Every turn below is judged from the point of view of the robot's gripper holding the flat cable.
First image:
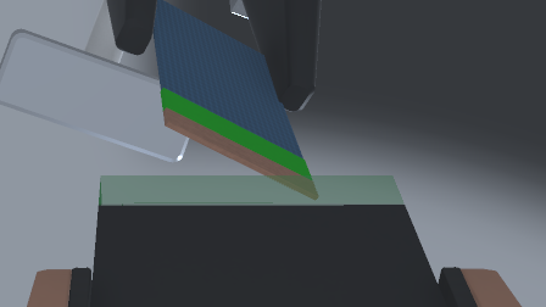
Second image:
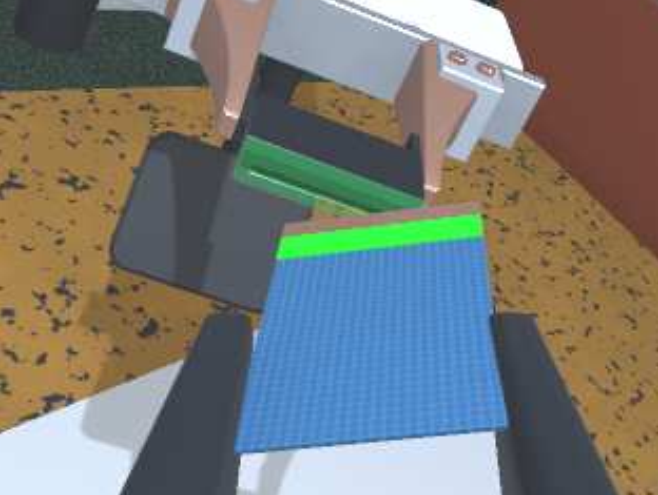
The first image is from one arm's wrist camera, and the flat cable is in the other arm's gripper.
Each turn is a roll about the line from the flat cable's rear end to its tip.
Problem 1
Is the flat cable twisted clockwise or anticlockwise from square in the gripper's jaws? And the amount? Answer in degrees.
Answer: anticlockwise, 9°
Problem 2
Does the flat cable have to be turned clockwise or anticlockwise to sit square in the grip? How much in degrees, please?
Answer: clockwise, 9°
